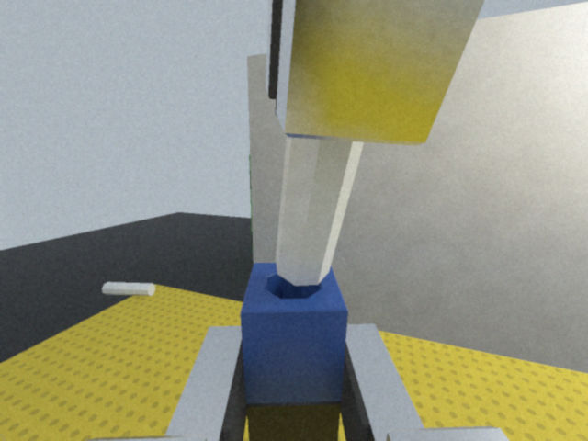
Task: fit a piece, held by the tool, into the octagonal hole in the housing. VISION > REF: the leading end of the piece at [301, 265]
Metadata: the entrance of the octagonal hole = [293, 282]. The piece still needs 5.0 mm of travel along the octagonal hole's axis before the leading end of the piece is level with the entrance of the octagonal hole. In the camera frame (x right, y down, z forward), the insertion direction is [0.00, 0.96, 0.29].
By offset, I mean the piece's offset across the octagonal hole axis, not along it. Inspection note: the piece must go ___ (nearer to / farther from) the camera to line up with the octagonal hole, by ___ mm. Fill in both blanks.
Nearer to, 1 mm
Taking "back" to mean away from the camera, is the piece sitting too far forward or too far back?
too far back
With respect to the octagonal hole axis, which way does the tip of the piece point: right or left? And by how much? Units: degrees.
left, 6 deg
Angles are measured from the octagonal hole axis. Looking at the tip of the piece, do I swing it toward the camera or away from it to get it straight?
Toward
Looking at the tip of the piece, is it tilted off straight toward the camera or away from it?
Away
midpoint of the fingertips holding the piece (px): [320, 110]
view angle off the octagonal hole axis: 59 deg
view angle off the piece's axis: 46 deg
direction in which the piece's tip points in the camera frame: [-0.11, 0.82, 0.56]
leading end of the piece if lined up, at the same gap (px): [293, 266]
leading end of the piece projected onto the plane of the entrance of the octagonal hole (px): [301, 280]
